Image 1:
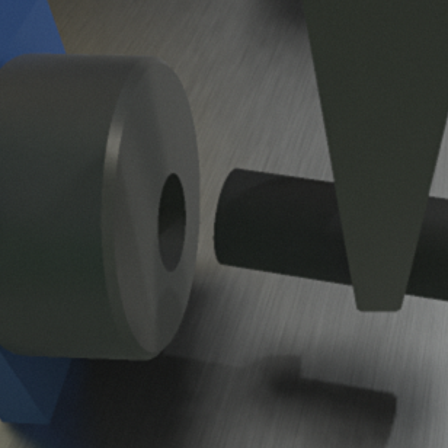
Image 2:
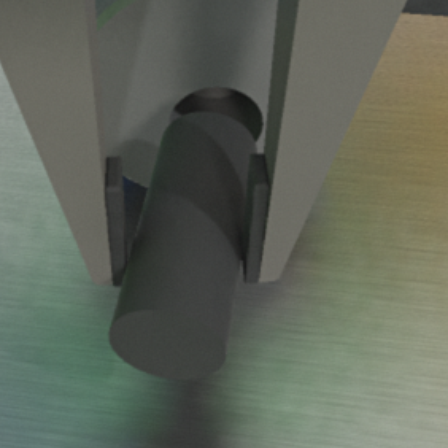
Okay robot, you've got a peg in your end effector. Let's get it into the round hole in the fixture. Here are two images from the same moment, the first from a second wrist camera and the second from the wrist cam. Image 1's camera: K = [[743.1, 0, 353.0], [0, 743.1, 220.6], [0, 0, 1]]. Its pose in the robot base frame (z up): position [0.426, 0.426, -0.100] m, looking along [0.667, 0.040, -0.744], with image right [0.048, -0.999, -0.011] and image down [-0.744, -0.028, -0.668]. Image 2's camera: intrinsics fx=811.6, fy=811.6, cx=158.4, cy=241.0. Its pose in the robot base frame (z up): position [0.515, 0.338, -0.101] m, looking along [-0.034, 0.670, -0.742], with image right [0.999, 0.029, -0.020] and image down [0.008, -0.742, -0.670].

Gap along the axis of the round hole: 12.2 mm
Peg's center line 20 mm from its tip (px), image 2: [192, 226]
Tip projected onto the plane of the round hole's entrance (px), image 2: [208, 109]
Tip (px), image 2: [208, 149]
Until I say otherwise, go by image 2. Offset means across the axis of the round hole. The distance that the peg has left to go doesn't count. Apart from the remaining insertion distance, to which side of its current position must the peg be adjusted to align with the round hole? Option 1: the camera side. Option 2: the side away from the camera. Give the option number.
2
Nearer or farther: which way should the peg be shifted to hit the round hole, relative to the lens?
Farther
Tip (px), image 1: [230, 216]
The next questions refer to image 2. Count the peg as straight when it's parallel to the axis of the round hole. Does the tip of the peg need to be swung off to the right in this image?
No.
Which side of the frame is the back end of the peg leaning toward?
Left
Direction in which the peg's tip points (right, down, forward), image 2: [0.18, -0.74, 0.65]
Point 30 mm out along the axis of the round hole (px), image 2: [218, 233]
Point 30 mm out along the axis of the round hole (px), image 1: [326, 226]
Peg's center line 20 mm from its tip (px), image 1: [334, 232]
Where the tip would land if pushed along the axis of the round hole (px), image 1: [166, 214]
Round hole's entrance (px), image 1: [172, 222]
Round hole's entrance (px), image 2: [215, 125]
